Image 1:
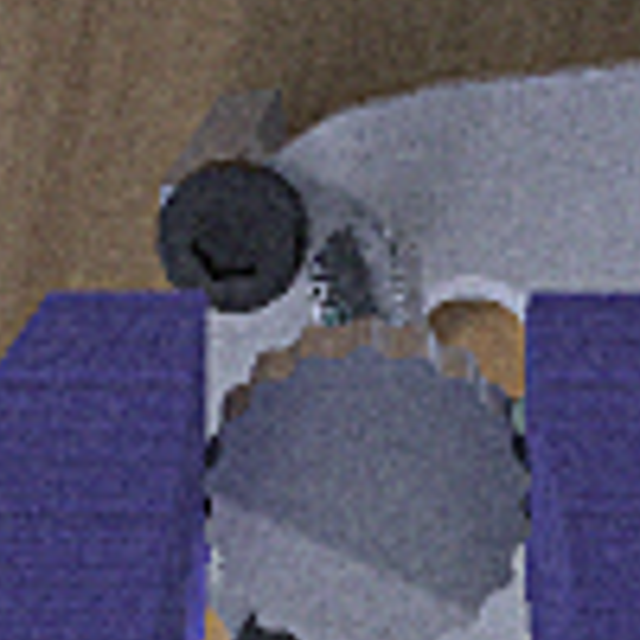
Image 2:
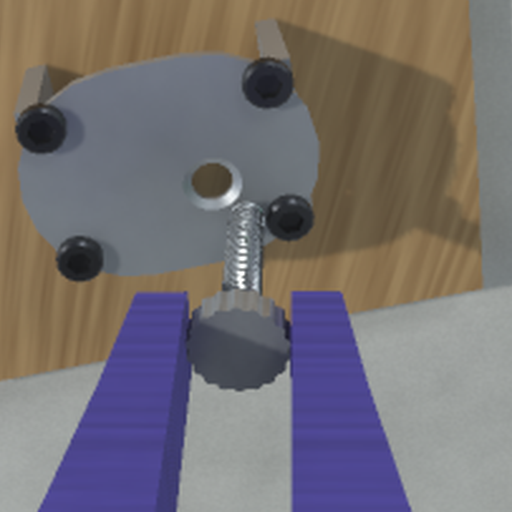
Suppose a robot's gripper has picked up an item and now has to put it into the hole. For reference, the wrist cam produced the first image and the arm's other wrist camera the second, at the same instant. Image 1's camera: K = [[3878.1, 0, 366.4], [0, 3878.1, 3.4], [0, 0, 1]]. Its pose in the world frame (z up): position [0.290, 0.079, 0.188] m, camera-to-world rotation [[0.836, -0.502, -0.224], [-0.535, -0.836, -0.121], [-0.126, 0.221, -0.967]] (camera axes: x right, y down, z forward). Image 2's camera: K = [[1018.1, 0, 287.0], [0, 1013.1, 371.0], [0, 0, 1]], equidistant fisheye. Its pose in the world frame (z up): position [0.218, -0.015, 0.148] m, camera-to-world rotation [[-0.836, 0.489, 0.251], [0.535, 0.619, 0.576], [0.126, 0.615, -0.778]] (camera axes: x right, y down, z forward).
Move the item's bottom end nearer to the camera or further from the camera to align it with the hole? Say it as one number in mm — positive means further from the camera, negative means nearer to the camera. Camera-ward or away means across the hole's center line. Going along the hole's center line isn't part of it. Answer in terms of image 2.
-5.0
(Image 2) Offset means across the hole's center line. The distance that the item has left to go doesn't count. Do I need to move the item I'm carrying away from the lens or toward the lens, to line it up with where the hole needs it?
I need to move it toward the lens.
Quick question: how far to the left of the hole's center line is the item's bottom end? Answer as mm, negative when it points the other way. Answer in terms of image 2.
-3.9
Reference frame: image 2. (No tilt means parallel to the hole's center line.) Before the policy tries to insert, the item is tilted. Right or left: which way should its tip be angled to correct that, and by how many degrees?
Left, 7 degrees
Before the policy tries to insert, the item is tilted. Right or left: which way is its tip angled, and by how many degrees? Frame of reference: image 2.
Right, 7 degrees
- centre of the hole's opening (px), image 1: (470,362)
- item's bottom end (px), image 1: (366,271)
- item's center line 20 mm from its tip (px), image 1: (366,416)
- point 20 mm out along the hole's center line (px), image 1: (419,521)
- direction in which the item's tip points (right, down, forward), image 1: [0.00, -0.21, 0.98]
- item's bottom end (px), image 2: (246,216)
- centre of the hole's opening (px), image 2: (212,184)
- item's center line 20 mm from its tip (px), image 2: (241,299)
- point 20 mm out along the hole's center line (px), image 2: (223,261)
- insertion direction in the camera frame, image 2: [-0.13, -0.62, 0.78]
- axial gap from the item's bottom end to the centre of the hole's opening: 1.7 mm
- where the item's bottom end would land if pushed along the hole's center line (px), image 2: (245,210)
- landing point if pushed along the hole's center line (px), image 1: (371,260)
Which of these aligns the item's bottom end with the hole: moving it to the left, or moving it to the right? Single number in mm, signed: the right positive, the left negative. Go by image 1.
5.7
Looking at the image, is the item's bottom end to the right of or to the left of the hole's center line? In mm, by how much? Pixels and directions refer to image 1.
5.7 mm left
